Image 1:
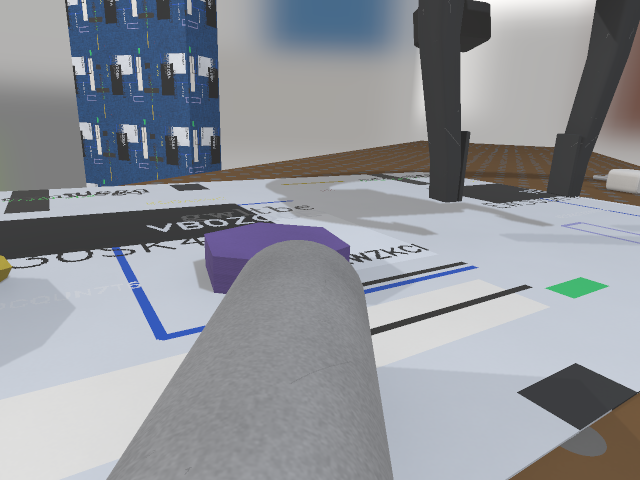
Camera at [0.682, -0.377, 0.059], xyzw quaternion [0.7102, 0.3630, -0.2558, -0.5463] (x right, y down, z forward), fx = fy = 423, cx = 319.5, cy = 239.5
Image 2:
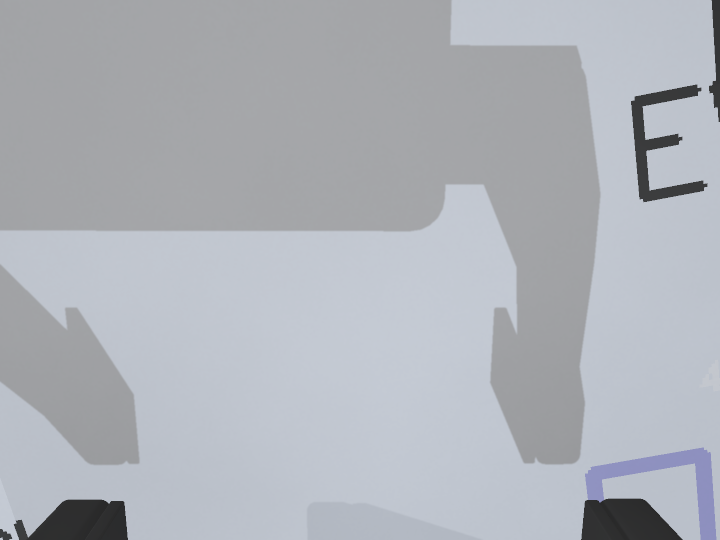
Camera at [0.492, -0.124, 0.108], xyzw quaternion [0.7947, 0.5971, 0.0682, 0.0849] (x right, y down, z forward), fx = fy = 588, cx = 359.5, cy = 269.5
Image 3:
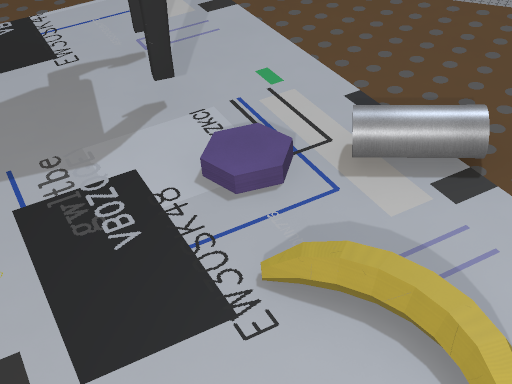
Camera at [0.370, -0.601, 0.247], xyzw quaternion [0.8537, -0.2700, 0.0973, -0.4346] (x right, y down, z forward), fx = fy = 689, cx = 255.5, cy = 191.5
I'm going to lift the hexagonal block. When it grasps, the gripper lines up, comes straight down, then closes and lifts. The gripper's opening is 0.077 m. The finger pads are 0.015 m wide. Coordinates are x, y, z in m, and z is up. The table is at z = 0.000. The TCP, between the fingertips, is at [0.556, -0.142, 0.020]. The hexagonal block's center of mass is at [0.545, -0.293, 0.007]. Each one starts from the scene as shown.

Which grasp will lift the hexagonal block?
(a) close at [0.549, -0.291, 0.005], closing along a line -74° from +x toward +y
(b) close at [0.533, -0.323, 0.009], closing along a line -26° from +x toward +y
(a)

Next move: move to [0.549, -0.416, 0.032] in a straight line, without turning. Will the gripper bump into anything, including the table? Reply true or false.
false

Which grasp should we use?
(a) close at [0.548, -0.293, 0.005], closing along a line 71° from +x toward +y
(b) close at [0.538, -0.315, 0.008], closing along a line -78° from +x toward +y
(a)
